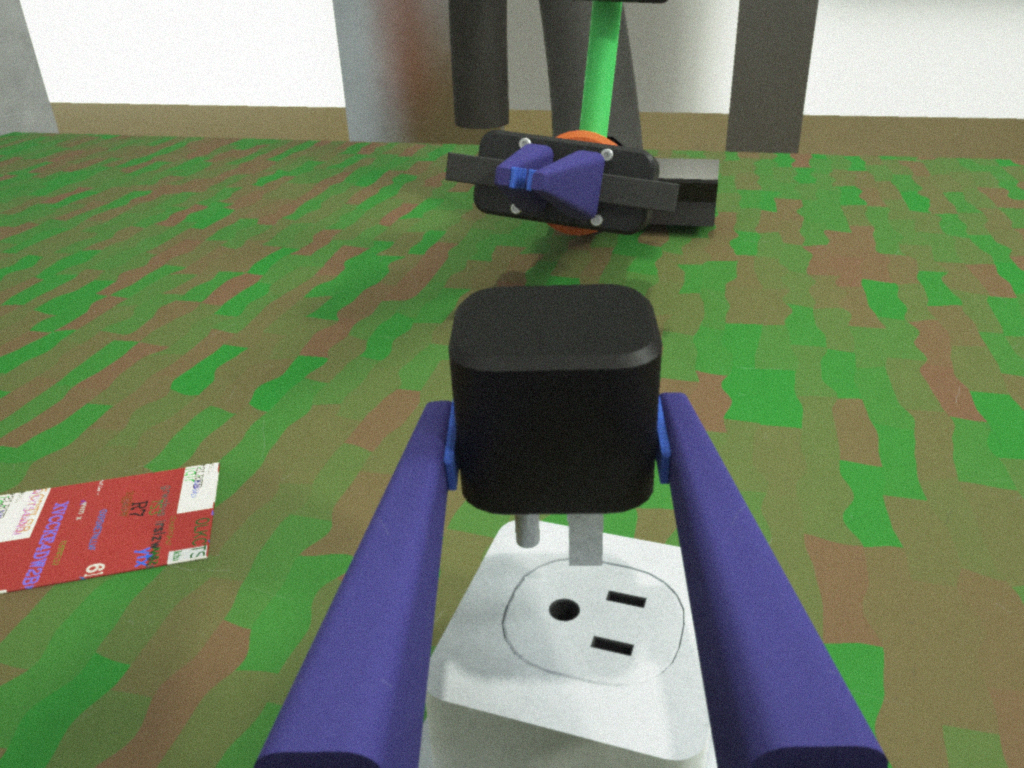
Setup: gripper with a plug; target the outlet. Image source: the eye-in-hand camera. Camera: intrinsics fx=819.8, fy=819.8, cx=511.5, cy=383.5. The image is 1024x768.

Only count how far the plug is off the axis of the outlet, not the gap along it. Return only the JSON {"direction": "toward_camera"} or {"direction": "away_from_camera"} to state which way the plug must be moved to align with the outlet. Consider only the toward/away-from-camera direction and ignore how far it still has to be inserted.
{"direction": "toward_camera"}
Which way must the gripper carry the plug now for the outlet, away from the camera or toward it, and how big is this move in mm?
Toward the camera, 7.7 mm.
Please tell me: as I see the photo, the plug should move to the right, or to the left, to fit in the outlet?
To the right
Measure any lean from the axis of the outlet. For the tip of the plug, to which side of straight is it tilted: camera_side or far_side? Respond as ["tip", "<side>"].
["tip", "far_side"]
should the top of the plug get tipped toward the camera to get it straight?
no
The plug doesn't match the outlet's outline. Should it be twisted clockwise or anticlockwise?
clockwise
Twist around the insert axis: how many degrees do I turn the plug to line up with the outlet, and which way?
16.8°, clockwise
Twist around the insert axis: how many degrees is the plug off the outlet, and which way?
16.8°, counterclockwise
